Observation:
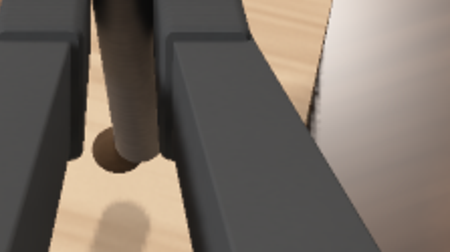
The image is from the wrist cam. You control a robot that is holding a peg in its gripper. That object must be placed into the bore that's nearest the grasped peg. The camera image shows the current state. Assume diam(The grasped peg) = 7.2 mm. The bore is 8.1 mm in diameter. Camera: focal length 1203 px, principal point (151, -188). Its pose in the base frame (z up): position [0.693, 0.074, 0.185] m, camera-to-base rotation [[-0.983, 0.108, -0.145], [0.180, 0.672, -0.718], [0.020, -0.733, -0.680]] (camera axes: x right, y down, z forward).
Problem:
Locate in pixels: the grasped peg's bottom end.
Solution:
(139, 138)
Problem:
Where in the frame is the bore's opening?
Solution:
(118, 149)
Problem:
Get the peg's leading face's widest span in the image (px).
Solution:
51 px
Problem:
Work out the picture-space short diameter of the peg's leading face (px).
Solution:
47 px
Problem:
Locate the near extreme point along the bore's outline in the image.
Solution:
(118, 173)
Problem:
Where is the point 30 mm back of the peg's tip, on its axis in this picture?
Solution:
(126, 30)
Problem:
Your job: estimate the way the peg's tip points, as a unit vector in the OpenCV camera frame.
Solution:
[0.05, 0.65, 0.76]
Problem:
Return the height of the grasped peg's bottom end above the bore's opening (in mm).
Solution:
9.1 mm
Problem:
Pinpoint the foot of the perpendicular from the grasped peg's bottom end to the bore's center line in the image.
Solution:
(119, 115)
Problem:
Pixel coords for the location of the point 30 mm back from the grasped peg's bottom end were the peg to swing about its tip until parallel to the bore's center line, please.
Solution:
(142, 7)
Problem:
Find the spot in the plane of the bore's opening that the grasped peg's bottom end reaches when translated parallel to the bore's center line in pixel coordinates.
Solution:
(138, 172)
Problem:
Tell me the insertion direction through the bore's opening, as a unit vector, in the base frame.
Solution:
[0.00, 0.00, -1.00]
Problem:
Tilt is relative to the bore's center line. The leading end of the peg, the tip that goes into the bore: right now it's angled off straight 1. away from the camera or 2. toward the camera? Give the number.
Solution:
1
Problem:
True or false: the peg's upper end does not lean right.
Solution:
true
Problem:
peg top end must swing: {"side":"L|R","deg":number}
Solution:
{"side":"R","deg":4}
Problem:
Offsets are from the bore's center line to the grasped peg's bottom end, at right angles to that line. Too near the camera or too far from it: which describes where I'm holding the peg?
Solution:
Too near the camera.
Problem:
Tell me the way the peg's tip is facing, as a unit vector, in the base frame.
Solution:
[-0.09, -0.10, -0.99]
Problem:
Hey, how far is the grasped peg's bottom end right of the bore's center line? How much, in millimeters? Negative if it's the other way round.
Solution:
3.0
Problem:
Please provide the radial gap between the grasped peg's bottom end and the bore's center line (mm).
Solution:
4.9 mm
